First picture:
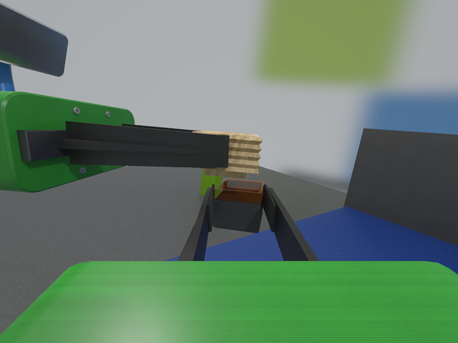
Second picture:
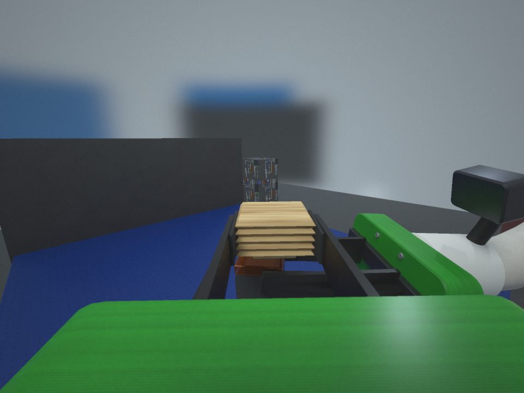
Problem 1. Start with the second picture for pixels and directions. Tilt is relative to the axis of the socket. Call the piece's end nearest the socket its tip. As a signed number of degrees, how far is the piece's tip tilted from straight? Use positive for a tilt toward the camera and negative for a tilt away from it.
+3°
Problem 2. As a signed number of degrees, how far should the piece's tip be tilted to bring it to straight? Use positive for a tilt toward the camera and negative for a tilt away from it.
-3°
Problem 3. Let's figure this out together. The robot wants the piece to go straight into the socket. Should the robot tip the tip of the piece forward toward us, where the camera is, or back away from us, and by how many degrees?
Back away from us, 3 degrees.
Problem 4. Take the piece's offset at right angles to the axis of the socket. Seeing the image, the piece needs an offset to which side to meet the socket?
The left
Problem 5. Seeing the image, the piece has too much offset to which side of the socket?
The right
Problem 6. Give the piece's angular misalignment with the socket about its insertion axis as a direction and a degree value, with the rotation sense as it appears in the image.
anticlockwise 8 deg
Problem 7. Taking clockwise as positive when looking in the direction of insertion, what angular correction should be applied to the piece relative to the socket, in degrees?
8°
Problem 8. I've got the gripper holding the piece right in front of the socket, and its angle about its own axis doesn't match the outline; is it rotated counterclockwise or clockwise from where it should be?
It's rotated 8° counterclockwise from where it should be.
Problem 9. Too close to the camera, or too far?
Too close.
